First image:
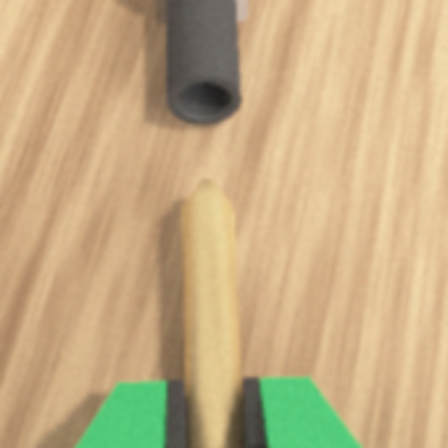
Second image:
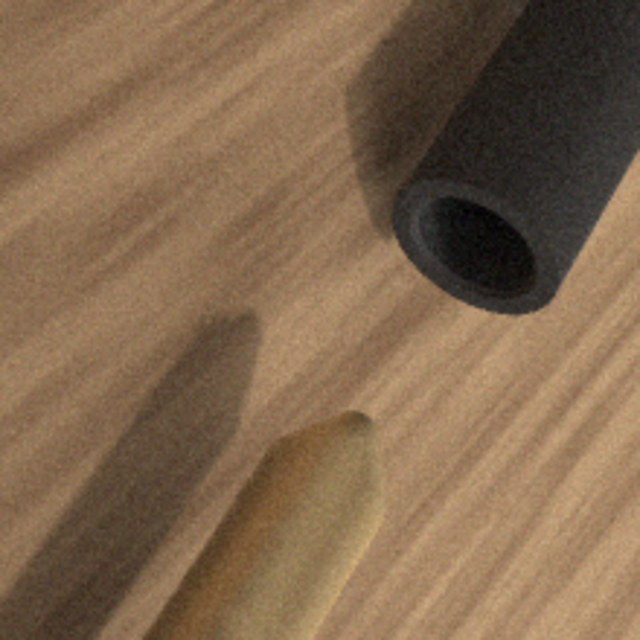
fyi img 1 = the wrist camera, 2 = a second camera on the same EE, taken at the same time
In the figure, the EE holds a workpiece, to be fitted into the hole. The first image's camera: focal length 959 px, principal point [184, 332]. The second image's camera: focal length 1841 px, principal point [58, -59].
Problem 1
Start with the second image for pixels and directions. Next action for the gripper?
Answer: It's lined up and straight, so push it straight in.
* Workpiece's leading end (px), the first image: [206, 184]
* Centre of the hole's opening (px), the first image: [204, 101]
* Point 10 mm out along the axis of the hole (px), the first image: [205, 149]
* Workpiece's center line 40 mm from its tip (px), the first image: [214, 418]
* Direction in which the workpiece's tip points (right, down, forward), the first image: [-0.02, -0.90, 0.44]
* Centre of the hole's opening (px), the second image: [472, 248]
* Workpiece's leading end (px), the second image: [361, 425]
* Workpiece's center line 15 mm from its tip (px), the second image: [245, 610]
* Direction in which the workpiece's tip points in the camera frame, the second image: [0.56, -0.58, 0.59]
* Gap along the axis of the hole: 16.8 mm
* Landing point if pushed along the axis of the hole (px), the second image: [472, 248]
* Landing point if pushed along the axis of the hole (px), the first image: [204, 101]
